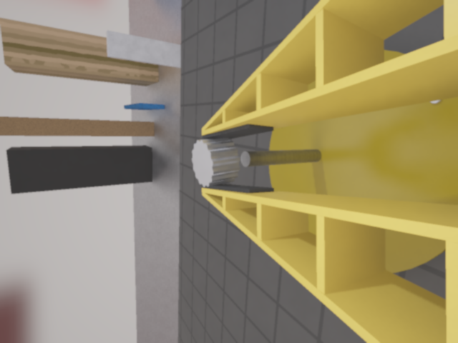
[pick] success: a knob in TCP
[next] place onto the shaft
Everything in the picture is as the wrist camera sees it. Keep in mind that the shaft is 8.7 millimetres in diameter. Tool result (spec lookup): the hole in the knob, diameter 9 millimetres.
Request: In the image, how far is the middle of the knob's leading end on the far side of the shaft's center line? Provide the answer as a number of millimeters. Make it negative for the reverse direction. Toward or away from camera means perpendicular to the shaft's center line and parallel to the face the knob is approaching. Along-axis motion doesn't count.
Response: 0.0

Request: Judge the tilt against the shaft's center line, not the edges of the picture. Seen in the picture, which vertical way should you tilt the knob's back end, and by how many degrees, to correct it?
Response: Up, 5°

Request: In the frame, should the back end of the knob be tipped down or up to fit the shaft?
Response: up

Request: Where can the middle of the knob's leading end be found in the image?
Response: (227, 159)

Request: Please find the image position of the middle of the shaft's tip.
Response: (245, 159)

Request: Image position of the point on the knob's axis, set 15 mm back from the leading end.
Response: (201, 163)

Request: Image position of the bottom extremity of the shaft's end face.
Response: (245, 166)

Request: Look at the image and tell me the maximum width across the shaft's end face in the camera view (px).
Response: 16 px

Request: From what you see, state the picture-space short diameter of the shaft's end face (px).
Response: 9 px

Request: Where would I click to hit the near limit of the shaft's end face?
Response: (250, 158)

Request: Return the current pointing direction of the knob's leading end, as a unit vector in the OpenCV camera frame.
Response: [0.85, -0.15, 0.50]

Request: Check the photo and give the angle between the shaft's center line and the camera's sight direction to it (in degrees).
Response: 54°

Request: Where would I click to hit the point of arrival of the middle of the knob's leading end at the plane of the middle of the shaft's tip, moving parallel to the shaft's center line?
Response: (245, 159)

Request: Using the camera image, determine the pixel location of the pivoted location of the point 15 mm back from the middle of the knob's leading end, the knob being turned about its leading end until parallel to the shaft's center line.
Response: (201, 161)
